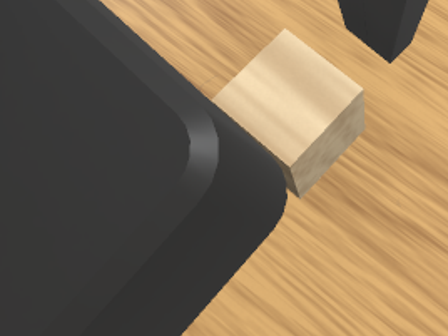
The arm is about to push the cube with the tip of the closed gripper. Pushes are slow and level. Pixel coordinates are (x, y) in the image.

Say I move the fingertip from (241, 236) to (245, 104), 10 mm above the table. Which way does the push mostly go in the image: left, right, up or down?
up

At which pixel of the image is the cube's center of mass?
(292, 115)

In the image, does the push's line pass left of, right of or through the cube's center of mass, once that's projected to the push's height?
Left of it

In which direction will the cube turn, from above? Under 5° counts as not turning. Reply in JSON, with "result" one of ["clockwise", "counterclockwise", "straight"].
{"result": "clockwise"}
